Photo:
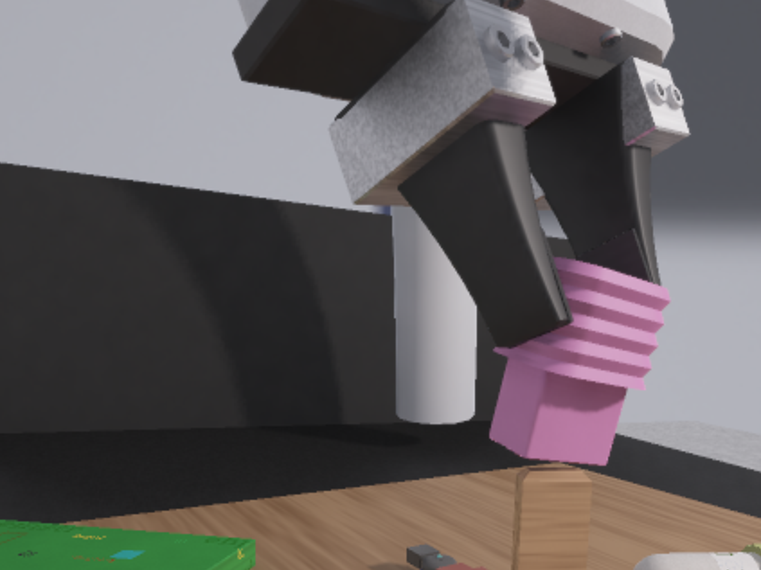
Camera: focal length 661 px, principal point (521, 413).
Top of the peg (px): (554, 469)
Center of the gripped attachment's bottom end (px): (547, 451)
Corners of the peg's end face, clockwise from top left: (526, 467), (577, 467), (582, 471), (529, 471)
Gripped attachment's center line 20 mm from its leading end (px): (569, 367)
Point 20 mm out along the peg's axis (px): (559, 379)
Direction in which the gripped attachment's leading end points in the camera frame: [-0.24, 0.96, 0.16]
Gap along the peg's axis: 3.0 mm
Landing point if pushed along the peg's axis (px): (546, 464)
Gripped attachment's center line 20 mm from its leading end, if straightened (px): (552, 364)
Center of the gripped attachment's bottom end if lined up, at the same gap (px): (555, 456)
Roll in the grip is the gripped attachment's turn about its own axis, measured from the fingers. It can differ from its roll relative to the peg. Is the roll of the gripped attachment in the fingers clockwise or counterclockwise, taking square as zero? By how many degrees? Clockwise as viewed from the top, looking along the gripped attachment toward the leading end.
Clockwise, 19.0°
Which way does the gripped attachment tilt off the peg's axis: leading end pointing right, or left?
Left
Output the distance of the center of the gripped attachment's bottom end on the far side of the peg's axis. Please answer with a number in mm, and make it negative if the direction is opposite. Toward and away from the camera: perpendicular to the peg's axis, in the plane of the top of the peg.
4.9
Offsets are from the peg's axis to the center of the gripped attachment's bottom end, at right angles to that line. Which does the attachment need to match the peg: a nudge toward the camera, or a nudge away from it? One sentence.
It needs a nudge toward the camera.
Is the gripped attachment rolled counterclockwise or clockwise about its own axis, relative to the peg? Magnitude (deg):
Counterclockwise, 21.6°
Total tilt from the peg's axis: 11.2°
